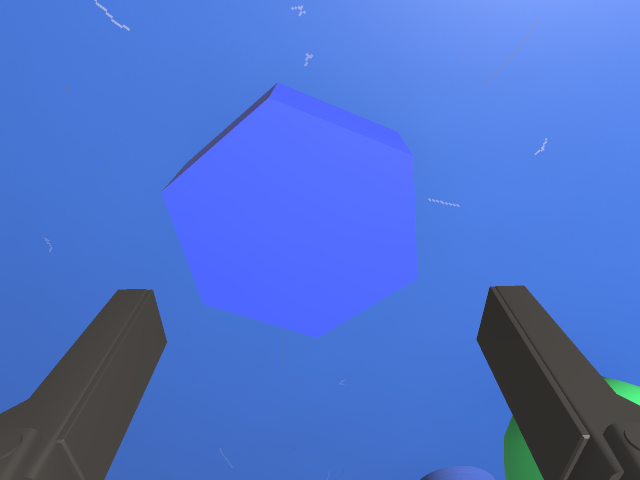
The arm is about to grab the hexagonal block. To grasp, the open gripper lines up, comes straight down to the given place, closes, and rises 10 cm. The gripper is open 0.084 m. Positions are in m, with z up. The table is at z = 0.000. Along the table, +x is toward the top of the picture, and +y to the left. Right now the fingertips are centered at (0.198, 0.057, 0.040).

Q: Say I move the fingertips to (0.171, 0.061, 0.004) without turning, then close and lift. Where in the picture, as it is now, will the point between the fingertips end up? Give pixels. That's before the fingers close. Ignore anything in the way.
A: (309, 305)

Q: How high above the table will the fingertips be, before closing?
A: 0.004 m

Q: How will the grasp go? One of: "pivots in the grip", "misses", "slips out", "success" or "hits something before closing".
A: slips out

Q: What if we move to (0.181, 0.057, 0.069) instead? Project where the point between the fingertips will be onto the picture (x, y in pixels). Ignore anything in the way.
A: (322, 460)

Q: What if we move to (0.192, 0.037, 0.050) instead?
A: (399, 359)
